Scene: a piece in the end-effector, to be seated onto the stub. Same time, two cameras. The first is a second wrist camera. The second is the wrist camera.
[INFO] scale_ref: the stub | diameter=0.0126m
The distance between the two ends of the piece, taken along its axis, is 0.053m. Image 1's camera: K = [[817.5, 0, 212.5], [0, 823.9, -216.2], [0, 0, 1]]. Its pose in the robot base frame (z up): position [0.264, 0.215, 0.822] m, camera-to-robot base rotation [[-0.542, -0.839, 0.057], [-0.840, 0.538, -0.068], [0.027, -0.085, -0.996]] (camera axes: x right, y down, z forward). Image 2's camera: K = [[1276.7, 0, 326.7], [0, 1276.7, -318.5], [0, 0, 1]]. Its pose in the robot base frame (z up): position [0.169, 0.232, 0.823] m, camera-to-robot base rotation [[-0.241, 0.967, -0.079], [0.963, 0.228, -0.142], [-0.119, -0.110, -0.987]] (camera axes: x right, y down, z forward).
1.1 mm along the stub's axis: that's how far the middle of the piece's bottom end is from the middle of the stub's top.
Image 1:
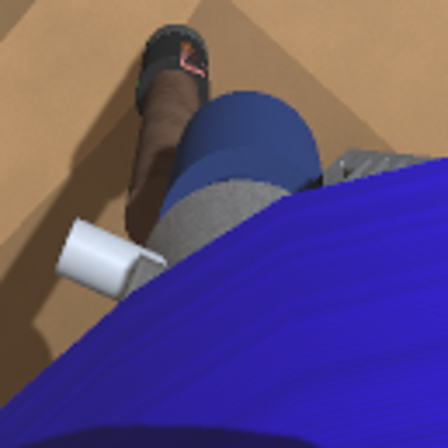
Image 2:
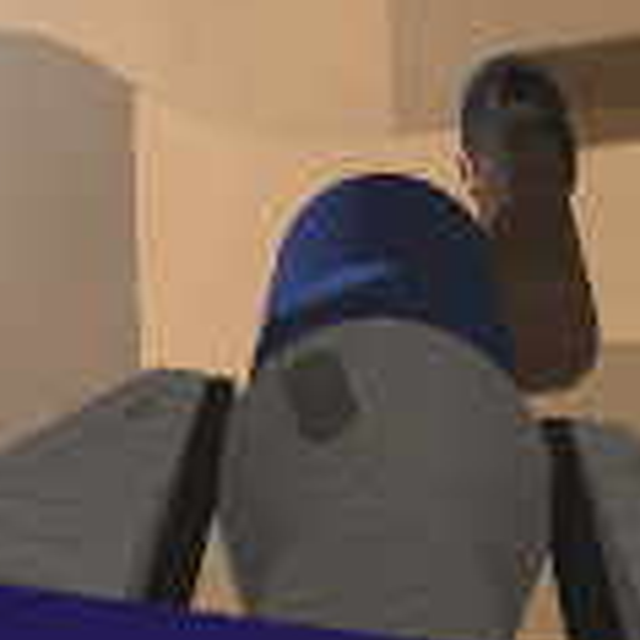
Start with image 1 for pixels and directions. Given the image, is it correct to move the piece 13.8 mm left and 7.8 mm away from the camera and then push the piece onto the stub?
No. Tilt the piece's back end 5° right, pivoting on its leading end. Then make that move, and slide it straight on.
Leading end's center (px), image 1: [247, 164]
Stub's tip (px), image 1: [163, 217]
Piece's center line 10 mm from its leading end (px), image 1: [246, 191]
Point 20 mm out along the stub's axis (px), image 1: [158, 282]
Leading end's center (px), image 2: [385, 286]
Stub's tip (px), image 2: [537, 331]
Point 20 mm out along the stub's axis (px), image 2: [547, 421]
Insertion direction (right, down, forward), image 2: [0.12, 0.11, 0.99]
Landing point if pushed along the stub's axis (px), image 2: [386, 282]
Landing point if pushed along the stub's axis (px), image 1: [246, 161]
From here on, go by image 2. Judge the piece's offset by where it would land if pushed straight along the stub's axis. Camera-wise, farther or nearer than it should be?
Nearer
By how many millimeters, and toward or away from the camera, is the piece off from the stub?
3.2 mm toward the camera.
